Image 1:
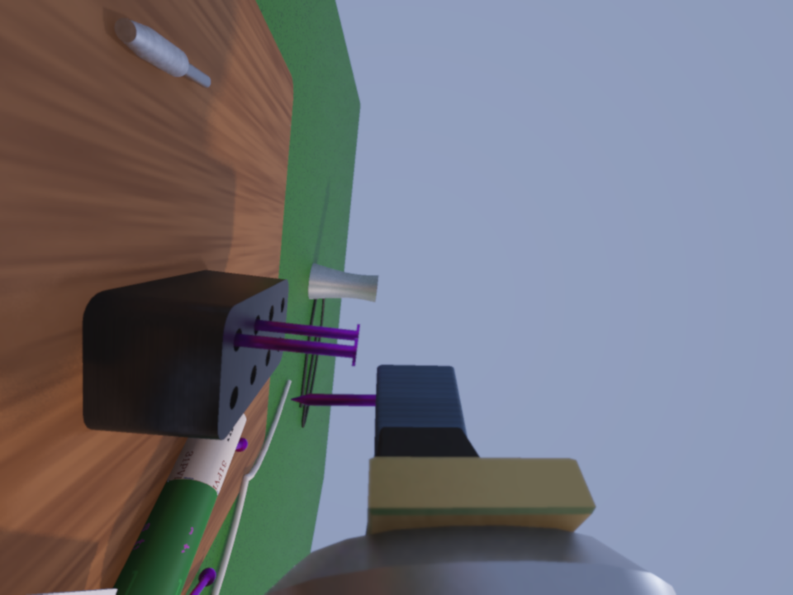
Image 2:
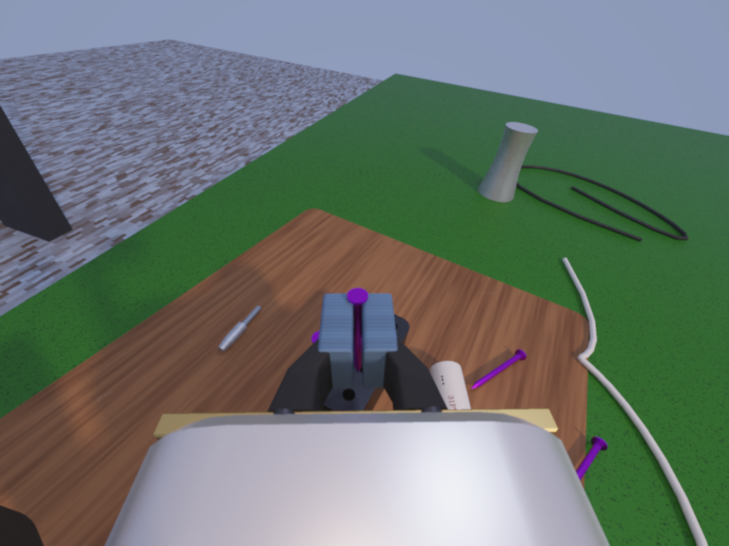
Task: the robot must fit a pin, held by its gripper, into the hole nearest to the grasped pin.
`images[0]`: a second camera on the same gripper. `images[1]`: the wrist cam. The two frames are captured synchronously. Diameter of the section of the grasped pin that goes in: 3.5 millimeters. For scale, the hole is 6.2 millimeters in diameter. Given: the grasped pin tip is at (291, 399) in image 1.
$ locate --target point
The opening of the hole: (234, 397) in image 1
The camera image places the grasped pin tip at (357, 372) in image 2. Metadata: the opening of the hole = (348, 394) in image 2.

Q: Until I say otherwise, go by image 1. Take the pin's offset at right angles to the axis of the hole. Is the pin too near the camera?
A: No
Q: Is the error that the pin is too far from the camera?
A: Yes
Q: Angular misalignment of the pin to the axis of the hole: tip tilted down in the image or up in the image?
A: down
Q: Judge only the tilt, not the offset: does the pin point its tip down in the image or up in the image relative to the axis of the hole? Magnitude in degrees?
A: down, 4°
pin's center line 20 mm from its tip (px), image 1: (361, 400)
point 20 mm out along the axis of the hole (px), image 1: (309, 404)
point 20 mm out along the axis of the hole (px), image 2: (352, 371)
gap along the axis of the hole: 14 mm
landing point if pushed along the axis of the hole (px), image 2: (355, 388)
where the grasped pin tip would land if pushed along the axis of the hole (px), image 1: (239, 394)
